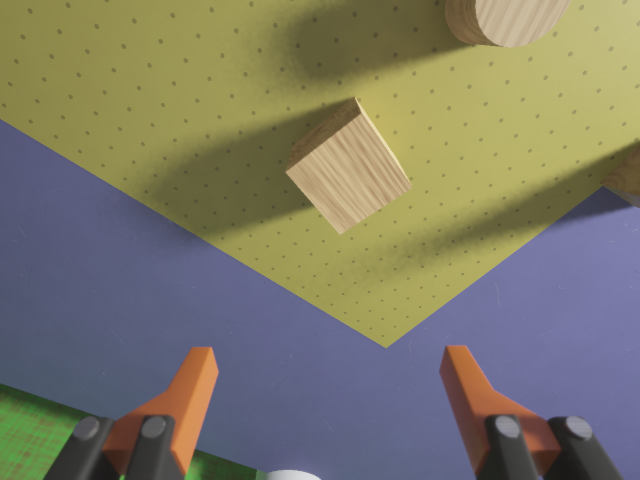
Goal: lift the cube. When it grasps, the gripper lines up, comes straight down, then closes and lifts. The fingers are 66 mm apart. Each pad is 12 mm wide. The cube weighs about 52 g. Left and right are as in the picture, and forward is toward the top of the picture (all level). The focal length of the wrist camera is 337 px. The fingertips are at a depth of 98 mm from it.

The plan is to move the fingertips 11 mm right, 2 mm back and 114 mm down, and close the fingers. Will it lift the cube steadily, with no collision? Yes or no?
No

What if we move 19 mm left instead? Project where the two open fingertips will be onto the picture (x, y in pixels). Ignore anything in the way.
[149, 359] and [375, 358]

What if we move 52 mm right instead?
[391, 361] and [622, 360]

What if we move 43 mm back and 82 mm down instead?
[267, 290] and [384, 289]

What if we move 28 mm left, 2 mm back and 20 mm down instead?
[151, 314] and [341, 312]
